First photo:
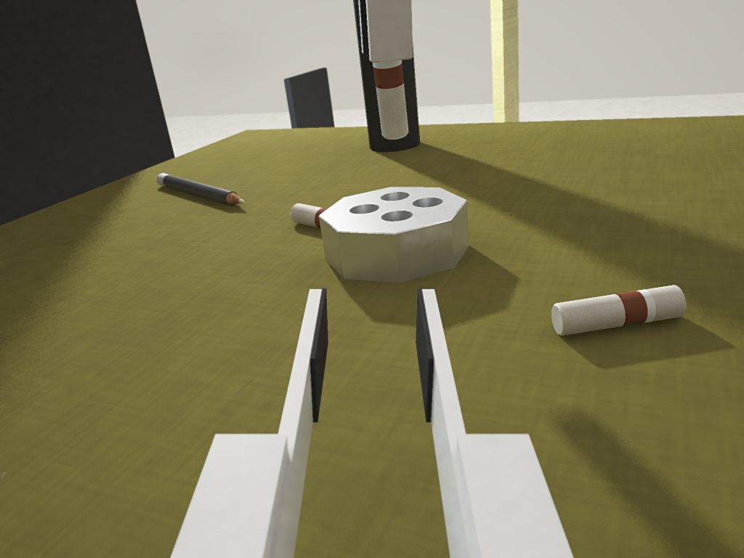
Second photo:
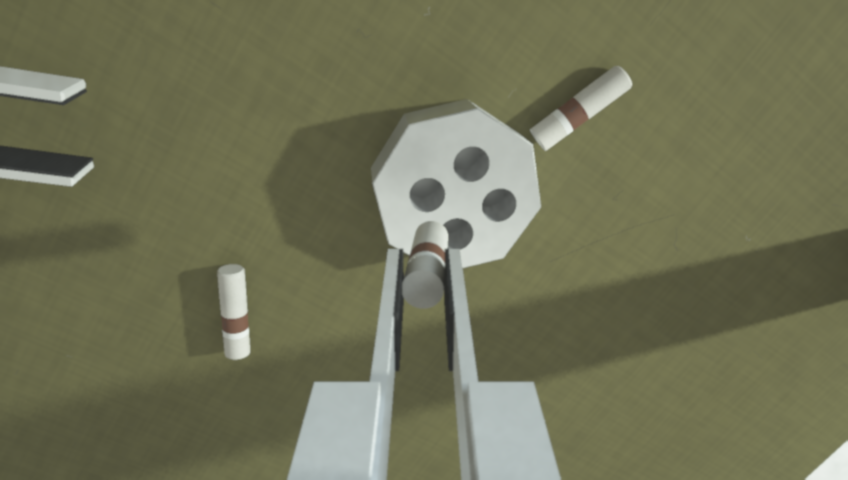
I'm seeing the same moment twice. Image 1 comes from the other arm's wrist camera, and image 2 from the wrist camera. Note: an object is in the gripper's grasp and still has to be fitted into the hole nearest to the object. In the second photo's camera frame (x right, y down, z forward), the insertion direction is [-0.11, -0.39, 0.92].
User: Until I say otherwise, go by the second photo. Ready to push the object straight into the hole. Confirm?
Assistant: No. Swing the object's back end 9° right and 6° farther from the camera, pivoting on its tip. Move the object 4.2 mm right and 1.5 mm closer to the camera. Then slide it straight in.
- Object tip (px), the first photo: (395, 134)
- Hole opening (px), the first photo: (396, 215)
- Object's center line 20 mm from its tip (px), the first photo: (391, 95)
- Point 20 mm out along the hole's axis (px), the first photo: (393, 180)
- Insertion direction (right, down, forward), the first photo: [0.11, 0.90, 0.41]
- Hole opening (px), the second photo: (427, 195)
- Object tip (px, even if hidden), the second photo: (431, 235)
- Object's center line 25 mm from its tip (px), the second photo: (427, 258)
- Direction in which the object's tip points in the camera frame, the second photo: [0.07, -0.34, 0.94]
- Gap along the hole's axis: 44.3 mm
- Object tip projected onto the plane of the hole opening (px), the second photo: (419, 200)
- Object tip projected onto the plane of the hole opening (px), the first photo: (403, 217)
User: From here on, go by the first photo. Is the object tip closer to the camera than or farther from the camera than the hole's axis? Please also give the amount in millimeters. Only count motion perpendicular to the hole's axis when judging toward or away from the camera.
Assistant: 3.0 mm closer
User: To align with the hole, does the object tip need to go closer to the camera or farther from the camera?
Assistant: Farther
